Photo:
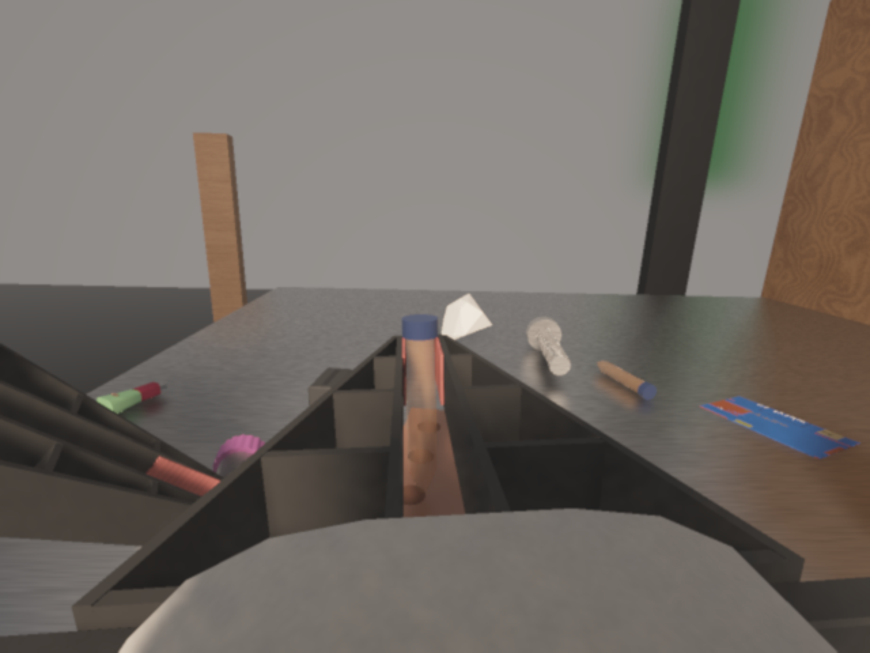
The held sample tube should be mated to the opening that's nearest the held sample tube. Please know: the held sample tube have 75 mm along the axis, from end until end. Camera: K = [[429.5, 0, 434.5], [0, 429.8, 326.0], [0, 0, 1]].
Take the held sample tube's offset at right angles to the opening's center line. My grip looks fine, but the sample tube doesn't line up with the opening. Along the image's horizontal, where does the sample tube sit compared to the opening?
To the right of it.

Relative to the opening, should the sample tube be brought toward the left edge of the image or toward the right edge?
It should be brought toward the left edge.

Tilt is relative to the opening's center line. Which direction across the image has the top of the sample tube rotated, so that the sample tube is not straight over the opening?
Left

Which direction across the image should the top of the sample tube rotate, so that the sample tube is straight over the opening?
Right

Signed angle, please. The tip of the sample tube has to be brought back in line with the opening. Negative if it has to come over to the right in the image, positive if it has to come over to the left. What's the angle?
2°

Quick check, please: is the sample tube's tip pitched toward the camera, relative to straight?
Yes

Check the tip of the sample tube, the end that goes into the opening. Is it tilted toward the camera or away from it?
Toward the camera
